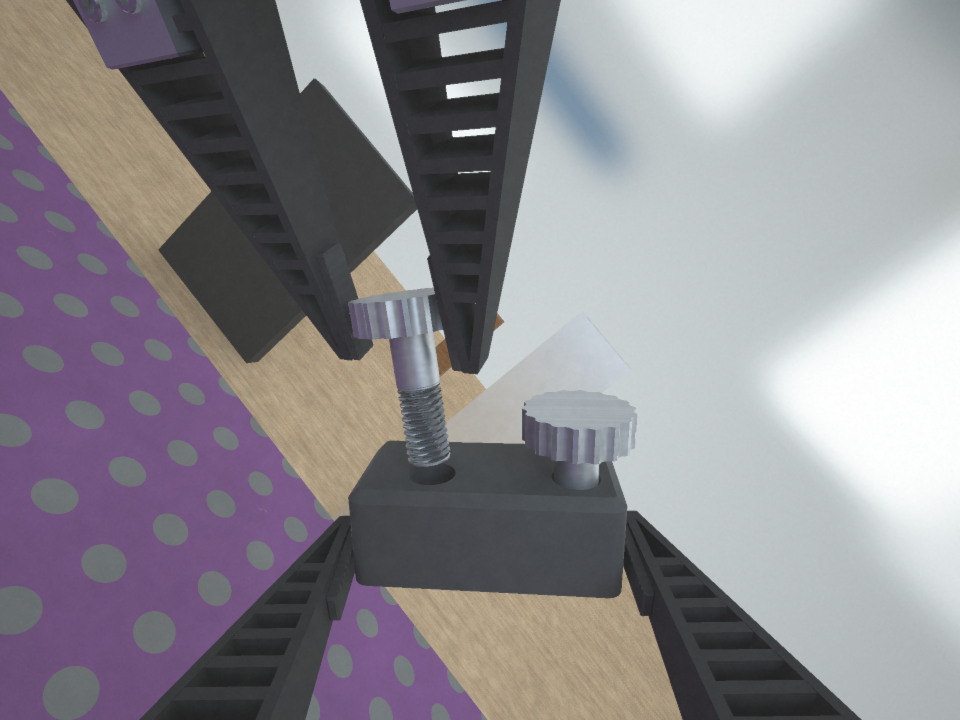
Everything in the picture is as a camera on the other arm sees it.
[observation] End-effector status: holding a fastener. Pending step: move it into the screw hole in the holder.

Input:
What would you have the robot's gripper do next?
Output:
Tilt the fastener's rear end 6 degrees to the right and 3 degrees nearer to the camera, pivoting on its leading end. Shift the fastener 1.9 mm nearer to the camera. Then slide it straight in.
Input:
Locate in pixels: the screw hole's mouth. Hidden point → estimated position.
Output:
(432, 473)
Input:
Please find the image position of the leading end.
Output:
(429, 458)
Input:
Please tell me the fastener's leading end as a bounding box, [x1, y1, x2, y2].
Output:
[409, 450, 450, 467]
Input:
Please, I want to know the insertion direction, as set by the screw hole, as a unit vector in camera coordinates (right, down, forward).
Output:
[0.02, 0.96, 0.27]
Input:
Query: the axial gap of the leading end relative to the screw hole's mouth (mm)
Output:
2.7 mm
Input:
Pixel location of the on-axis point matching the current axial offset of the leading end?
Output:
(431, 462)
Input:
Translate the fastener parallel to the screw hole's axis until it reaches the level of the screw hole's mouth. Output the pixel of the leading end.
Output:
(430, 469)
